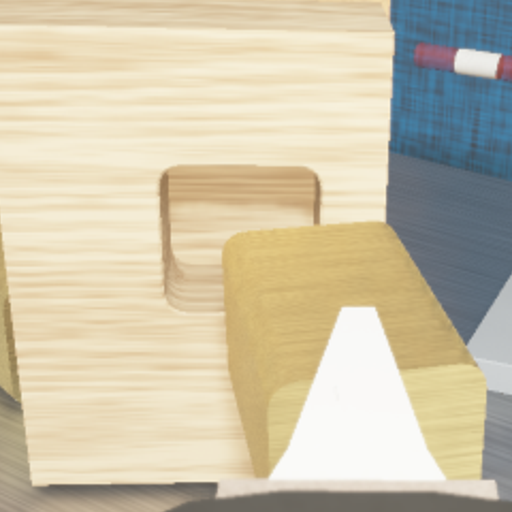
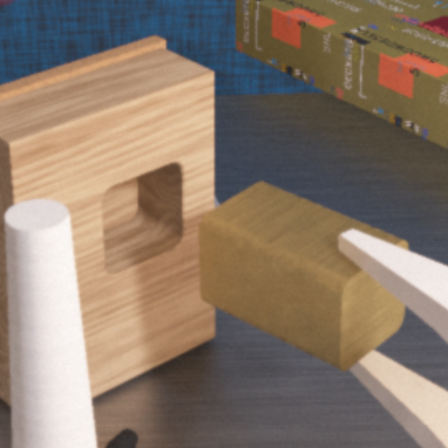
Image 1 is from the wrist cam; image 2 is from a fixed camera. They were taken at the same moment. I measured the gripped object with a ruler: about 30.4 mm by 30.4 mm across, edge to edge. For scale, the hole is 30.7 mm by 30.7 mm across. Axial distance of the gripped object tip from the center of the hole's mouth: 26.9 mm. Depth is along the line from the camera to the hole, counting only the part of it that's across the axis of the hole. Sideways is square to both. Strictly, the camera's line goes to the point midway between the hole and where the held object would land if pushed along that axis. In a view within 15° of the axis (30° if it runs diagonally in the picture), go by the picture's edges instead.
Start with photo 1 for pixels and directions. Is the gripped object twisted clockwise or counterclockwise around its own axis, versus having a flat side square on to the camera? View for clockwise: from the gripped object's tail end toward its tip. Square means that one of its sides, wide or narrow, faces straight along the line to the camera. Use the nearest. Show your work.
Across its tip, its midline runs from [224, 314] to [395, 298]
Square to the camera, that would run from [231, 339] to [391, 272]
So it's rolled about 19° clockwise
Answer: Clockwise
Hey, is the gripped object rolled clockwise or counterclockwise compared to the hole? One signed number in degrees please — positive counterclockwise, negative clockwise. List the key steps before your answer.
Across its tip, its midline runs from [224, 314] to [395, 298]
Matched to the hole, that would run from [224, 311] to [395, 300]
So it's rolled about 2° counterclockwise
Answer: 2
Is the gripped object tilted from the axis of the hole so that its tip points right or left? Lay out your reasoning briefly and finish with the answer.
Tip at [311, 305]
10 mm back along its center line: [322, 332]
If it were straight, that would be at [313, 332]
The difference has a component of 8.3 px right
At about 5.93 px/mm, that's 8.3 / 5.93 = 1.4 mm
Its tail end leans asin(1.4 / 10) = 8° that way, so its tip points left
Answer: Left
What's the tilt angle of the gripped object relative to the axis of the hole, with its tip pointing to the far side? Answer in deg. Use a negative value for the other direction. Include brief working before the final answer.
Tip at [311, 305]
10 mm back along its center line: [322, 332]
If it were straight, that would be at [313, 332]
The difference has a component of 0.7 px to the far side
At about 5.26 px/mm, that's 0.7 / 5.26 = 0.1 mm
Its tail end leans asin(0.1 / 10) = 1° that way, so its tip points to the near side
Answer: -1
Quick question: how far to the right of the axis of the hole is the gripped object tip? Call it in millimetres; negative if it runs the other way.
12.4
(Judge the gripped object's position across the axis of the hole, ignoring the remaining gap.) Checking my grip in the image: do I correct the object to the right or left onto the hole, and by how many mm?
Left, 12.4 mm
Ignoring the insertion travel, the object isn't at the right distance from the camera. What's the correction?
Bring it closer to the camera.
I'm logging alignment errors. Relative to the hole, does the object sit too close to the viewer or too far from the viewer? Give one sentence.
It sits too far from the viewer.
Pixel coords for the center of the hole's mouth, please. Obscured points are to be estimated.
[241, 242]
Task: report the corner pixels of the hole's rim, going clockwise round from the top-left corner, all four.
[157, 166], [321, 167], [318, 312], [165, 313]
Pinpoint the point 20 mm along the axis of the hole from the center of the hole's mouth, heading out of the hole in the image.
[240, 286]
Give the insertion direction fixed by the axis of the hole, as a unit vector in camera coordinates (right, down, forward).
[-0.08, -0.49, 0.87]
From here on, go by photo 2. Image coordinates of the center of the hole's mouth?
[144, 219]
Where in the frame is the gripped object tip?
[233, 241]
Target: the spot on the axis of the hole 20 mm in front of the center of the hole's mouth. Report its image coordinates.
[186, 244]
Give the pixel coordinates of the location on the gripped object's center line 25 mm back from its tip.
[300, 271]
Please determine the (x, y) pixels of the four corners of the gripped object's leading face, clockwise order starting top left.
[198, 218], [266, 177], [266, 262], [200, 306]
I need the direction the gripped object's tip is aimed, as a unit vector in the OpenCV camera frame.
[-0.72, -0.31, 0.62]
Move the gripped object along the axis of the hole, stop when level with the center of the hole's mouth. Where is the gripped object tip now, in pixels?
[176, 207]
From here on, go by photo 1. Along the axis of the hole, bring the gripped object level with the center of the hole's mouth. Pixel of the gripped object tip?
[305, 245]
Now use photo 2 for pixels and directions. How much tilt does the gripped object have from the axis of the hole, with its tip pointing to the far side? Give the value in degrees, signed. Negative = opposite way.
-6
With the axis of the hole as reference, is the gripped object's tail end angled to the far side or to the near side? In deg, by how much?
6° to the far side
